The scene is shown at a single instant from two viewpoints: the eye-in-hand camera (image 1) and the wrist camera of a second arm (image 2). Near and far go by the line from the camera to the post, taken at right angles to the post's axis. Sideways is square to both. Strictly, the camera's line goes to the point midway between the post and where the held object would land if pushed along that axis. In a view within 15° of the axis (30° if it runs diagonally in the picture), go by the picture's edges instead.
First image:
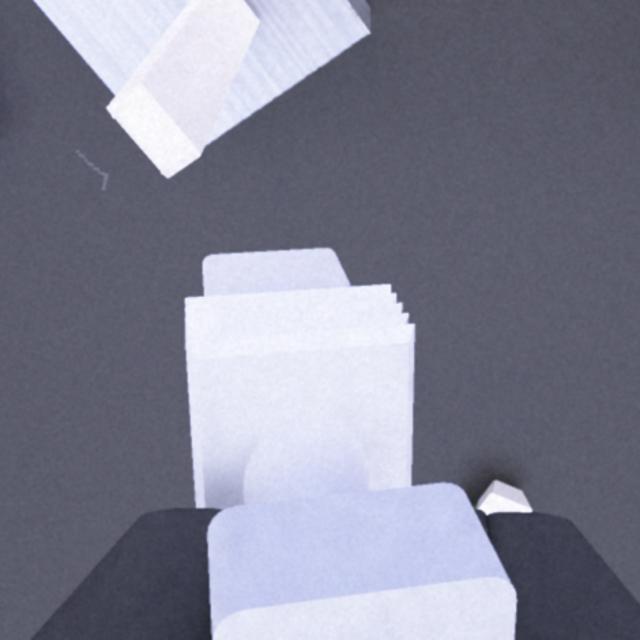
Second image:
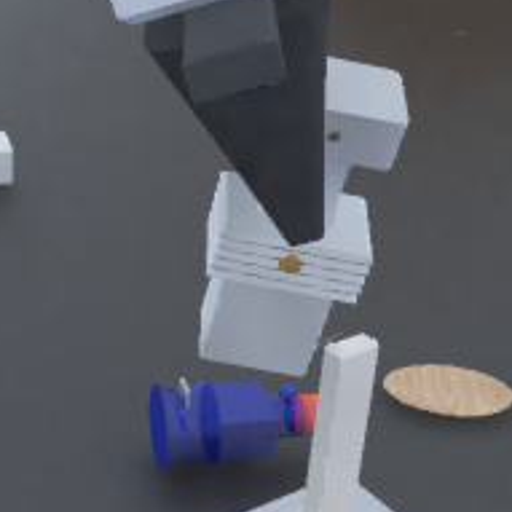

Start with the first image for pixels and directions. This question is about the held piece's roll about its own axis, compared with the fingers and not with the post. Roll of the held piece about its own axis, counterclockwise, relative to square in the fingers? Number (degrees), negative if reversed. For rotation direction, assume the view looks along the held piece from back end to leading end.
0.9
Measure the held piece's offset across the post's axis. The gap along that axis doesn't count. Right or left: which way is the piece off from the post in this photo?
It's off to the right.
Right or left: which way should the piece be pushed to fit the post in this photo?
It should be pushed to the left.
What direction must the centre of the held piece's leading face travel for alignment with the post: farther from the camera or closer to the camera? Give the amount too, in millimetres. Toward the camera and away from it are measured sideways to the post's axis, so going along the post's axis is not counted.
closer, 16.7 mm
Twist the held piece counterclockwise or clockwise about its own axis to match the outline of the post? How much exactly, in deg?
counterclockwise, 36.0°
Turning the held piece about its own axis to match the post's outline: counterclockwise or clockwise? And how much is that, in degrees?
counterclockwise, 36.0°
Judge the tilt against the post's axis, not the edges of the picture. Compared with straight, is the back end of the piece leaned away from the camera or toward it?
Toward the camera
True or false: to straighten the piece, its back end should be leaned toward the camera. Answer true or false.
false
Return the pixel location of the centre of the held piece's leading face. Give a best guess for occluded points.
(272, 333)
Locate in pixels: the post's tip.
(151, 135)
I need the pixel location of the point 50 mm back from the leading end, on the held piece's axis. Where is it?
(336, 614)
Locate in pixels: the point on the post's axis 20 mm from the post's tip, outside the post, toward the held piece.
(108, 207)
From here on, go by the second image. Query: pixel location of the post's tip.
(352, 341)
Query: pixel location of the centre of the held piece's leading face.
(252, 341)
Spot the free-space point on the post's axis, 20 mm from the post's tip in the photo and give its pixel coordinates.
(364, 259)
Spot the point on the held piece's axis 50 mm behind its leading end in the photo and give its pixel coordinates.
(320, 141)
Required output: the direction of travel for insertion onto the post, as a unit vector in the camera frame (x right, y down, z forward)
[-0.05, 0.88, 0.48]
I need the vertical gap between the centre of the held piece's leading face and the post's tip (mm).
7.3 mm
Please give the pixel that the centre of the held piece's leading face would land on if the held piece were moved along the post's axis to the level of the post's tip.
(249, 371)
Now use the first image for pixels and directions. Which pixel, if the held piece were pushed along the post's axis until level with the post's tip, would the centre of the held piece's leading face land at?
(277, 302)
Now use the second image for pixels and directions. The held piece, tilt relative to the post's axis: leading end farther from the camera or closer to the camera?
farther
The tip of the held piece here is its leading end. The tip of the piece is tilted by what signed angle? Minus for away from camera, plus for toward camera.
-9.8°
